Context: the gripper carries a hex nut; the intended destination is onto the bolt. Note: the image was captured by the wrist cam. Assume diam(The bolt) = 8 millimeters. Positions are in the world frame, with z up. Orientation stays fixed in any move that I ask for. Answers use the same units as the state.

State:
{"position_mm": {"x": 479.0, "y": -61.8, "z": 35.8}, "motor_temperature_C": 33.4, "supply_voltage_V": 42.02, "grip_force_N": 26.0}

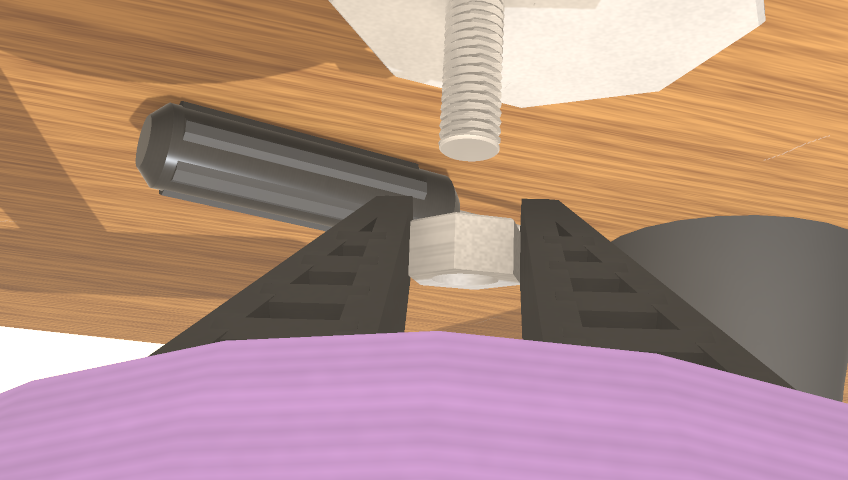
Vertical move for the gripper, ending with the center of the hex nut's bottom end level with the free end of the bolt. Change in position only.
{"x": 0.0, "y": 0.0, "z": -9.9}
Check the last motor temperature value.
33.4 C
